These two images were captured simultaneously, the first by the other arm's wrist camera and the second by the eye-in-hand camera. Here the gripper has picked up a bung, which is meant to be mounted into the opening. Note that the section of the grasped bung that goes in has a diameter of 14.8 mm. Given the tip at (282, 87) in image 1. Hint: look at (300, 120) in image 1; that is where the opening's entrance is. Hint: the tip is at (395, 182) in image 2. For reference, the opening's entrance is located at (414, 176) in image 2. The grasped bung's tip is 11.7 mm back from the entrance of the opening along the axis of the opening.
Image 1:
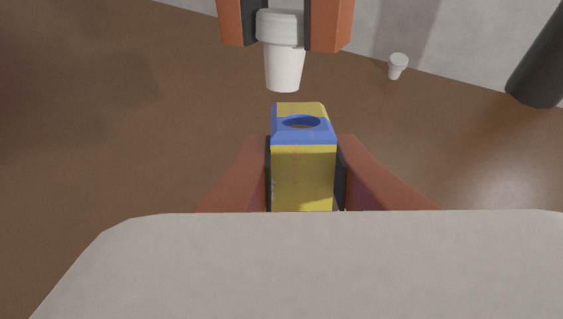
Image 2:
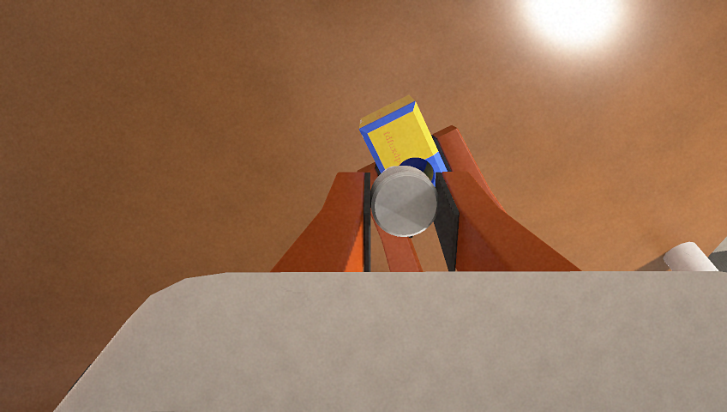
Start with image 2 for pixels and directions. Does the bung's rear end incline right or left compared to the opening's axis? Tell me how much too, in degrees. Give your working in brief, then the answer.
Tip at (395, 182)
20 mm back along its center line: (403, 199)
If it were straight, that would be at (398, 199)
The difference has a component of 3.9 px right
At about 3.2 px/mm, that's 3.9 / 3.2 = 1.2 mm
Its rear end leans asin(1.2 / 20) = 3° that way, so its tip points left
Answer: 3° right

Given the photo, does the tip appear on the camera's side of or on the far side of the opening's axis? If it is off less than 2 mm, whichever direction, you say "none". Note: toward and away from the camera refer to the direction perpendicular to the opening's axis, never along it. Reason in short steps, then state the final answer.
Image 2: tip at (395, 182), opening at (414, 176)
Image 1: tip at (282, 87), opening at (300, 120)
Let g be the gap along the axis, d the offset away from image 2's camera, and s the offset to the right in image 2
s ≈ -7.4 mm
In image 2 it looks -0.5 mm out along the axis: 0.27 g + 0.96 d + 0.08 s = -0.5
In image 1 it looks 12.3 mm out along the axis: 0.94 g - 0.35 d - 0.03 s = 12.3
Solving: g = 11.7 mm, d = -3.2 mm
Answer: Camera's side

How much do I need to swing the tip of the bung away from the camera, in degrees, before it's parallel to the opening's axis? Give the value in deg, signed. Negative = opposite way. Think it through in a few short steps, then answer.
If it were straight, the bung would be seen about 16° from end-on
It's seen about 17° from end-on
Its rear end leans 17 - 16 = 1° away from the camera, so its tip points towards the camera
Answer: +1

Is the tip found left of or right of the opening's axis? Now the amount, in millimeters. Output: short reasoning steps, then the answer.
Tip at (395, 182), opening at (414, 176)
Gap along the axis ≈ 11.7 mm
Pushed straight in, it lands at (393, 174)
Its miss has a component of 19.7 px left
Scale that way ≈ 2.65 px/mm
Offset = 19.7 / 2.65 = 7.4 mm
Answer: 7.4 mm left
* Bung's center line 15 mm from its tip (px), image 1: (284, 45)
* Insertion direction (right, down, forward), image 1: [0.00, 0.90, 0.44]
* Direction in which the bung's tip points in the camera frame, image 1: [-0.06, 0.88, 0.47]
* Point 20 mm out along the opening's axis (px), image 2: (420, 191)
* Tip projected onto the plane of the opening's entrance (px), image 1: (282, 117)
